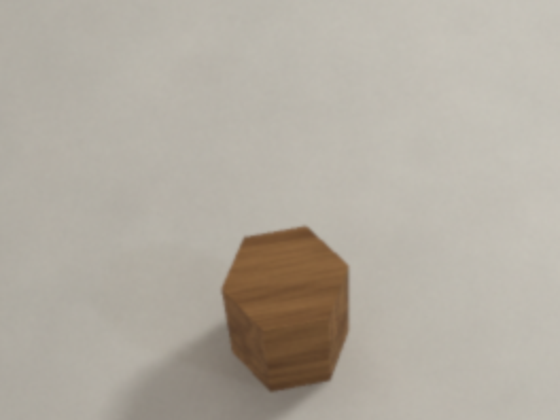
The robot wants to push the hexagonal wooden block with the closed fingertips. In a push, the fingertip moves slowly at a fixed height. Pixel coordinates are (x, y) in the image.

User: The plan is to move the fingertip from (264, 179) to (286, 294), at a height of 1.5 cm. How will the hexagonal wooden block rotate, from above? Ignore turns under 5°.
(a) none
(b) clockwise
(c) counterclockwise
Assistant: a
